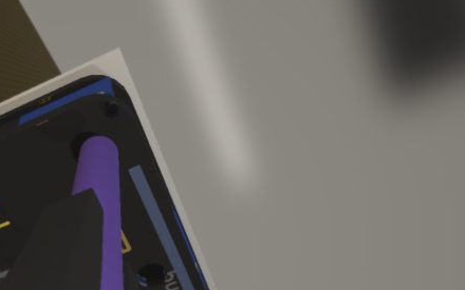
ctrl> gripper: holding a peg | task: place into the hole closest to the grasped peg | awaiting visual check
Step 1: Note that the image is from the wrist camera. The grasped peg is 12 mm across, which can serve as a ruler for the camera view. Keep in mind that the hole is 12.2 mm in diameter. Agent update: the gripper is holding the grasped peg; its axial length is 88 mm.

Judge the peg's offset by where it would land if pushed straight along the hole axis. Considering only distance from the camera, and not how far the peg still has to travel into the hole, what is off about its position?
It is too close to the camera
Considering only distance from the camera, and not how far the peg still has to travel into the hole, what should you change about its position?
Move it farther from the camera
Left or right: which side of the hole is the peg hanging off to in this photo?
right
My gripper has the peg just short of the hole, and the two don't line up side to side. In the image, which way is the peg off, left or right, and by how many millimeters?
Right, 3.2 mm
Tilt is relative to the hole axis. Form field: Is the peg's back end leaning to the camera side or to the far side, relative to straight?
The back end leans 8° to the camera side.
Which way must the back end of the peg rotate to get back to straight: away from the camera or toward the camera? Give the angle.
Away from the camera, 8°
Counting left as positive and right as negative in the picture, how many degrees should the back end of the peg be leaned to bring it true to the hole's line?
-3°
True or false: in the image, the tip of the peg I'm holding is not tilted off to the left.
True
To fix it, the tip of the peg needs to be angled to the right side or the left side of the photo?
It needs to be angled to the left side.
